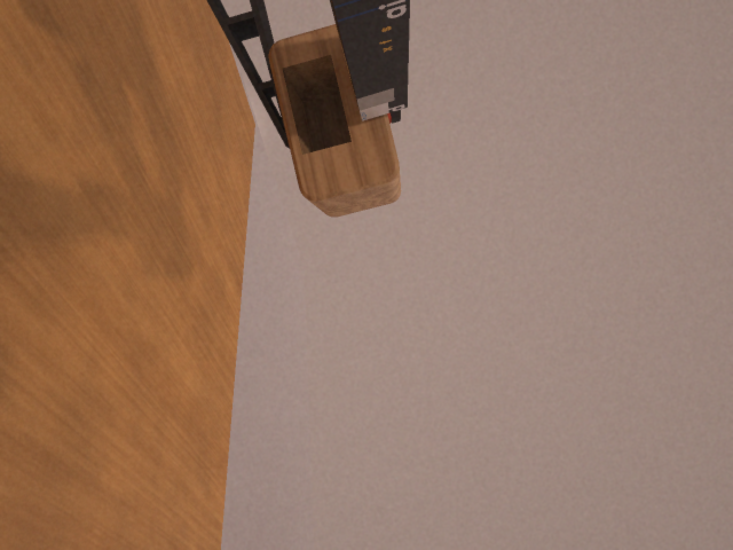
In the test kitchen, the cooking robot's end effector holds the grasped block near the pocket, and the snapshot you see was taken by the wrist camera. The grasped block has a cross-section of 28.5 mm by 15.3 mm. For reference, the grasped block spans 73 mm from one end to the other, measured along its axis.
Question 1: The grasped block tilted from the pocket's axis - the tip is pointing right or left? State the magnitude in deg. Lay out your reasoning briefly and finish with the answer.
Tip at (373, 74)
30 mm back along its center line: (366, 28)
If it were straight, that would be at (365, 29)
The difference has a component of 1.4 px right
At about 3.73 px/mm, that's 1.4 / 3.73 = 0.4 mm
Its tail end leans asin(0.4 / 30) = 1° that way, so its tip points left
=> left, 1°
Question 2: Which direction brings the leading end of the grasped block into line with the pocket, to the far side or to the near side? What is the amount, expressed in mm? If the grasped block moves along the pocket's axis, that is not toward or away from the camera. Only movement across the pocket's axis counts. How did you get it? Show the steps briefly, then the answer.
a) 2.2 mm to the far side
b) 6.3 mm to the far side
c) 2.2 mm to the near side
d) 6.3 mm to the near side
Tip at (373, 74), pocket at (316, 104)
Gap along the axis ≈ 2.5 mm
Pushed straight in, it lands at (373, 77)
Its miss has a component of 6.4 px to the far side
Scale that way ≈ 2.94 px/mm
Offset = 6.4 / 2.94 = 2.2 mm
=> c
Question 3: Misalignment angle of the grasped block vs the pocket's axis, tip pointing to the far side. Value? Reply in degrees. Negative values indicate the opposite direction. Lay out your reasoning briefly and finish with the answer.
Tip at (373, 74)
30 mm back along its center line: (366, 28)
If it were straight, that would be at (365, 29)
The difference has a component of 1.0 px to the far side
At about 3.64 px/mm, that's 1.0 / 3.64 = 0.3 mm
Its tail end leans asin(0.3 / 30) = 1° that way, so its tip points to the near side
=> -1
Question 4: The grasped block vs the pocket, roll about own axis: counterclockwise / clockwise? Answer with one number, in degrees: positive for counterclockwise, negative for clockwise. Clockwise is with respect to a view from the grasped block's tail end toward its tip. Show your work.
Across its tip, its midline runs from (353, 80) to (393, 67)
Matched to the pocket, that would run from (353, 79) to (393, 68)
So it's rolled about 2° counterclockwise
=> 2
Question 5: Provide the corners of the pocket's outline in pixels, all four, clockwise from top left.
(282, 68), (331, 54), (351, 141), (302, 154)
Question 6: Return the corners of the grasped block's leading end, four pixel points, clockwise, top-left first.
(342, 41), (382, 29), (404, 106), (364, 118)
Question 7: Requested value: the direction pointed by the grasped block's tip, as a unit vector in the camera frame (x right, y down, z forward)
[0.08, 0.02, 1.00]
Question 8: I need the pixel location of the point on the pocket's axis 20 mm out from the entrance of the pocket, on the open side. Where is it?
(304, 81)
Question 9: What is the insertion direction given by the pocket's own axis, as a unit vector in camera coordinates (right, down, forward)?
[0.09, 0.00, 1.00]
